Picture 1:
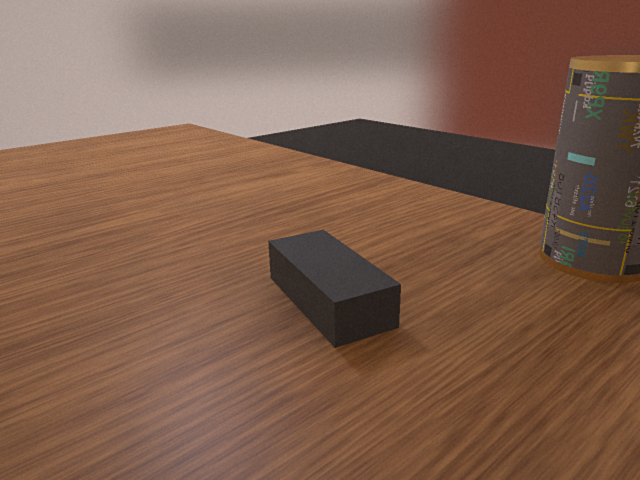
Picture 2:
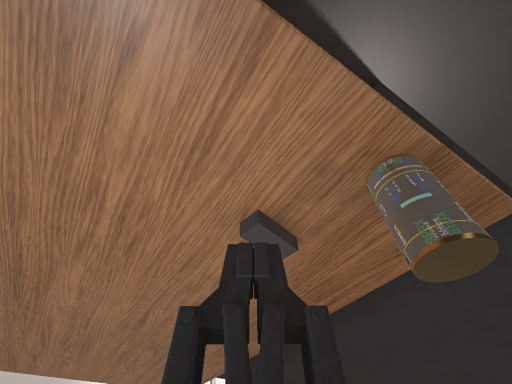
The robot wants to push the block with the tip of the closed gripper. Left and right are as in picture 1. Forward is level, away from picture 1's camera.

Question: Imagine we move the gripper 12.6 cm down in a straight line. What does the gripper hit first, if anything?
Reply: Nothing
